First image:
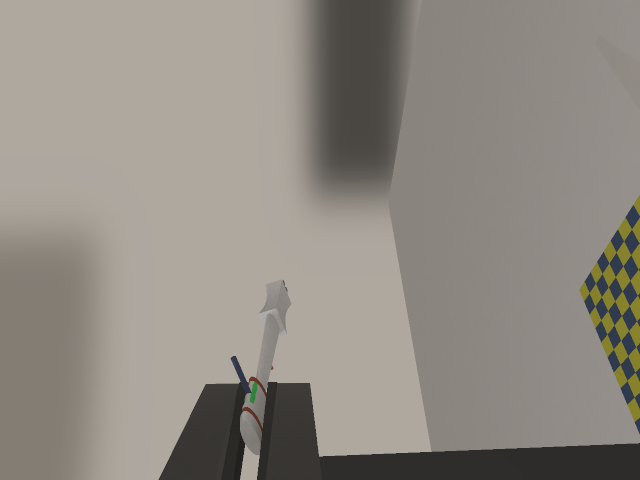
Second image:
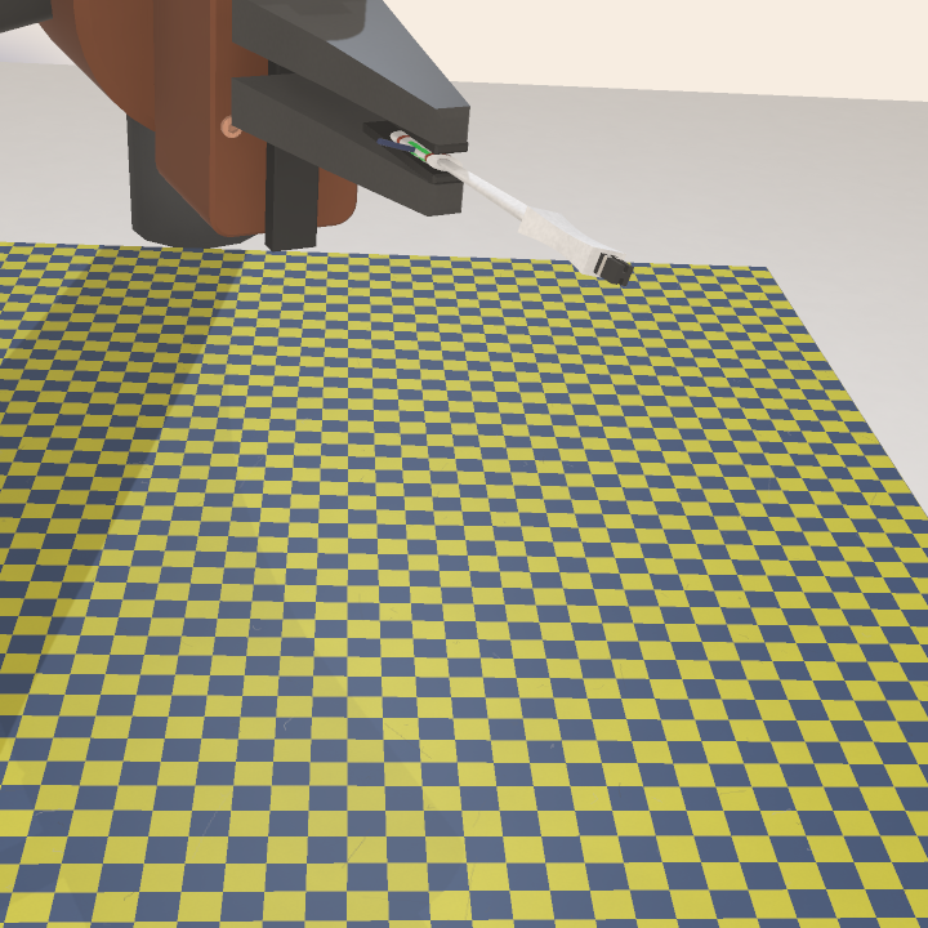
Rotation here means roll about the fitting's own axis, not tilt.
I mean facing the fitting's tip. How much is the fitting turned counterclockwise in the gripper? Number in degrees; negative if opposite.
-18.2
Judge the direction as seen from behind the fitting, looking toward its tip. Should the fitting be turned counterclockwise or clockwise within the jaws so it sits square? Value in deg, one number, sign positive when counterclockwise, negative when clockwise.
-18.2
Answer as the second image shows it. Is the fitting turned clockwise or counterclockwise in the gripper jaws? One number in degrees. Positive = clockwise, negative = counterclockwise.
18.2
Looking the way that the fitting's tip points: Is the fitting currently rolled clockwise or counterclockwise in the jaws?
Counterclockwise
